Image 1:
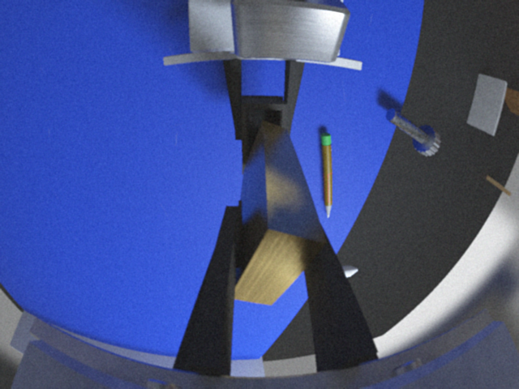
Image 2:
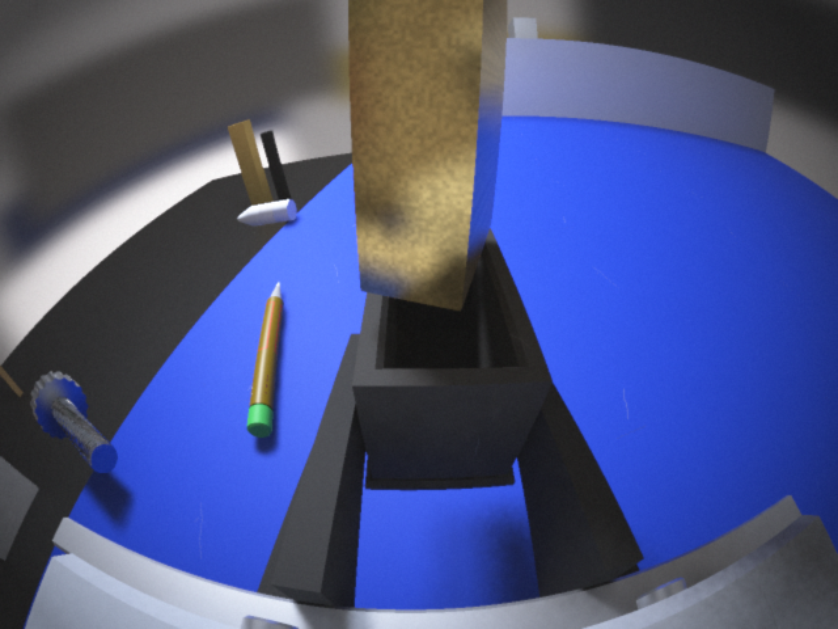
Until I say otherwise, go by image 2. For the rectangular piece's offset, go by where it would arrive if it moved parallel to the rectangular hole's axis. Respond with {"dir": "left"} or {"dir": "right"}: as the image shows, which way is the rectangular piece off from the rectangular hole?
{"dir": "left"}
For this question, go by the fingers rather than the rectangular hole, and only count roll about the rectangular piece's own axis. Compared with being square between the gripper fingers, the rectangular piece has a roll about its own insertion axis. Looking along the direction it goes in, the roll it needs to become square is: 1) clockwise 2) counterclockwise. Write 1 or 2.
2
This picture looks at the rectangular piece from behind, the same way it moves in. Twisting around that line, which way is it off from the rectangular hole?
Clockwise.
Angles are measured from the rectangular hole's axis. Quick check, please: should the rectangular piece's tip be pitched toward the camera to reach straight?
No
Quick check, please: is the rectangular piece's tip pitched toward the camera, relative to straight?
Yes
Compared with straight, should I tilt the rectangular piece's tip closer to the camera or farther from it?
Farther from the camera.
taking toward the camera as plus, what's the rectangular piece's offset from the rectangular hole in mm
-4.5 mm
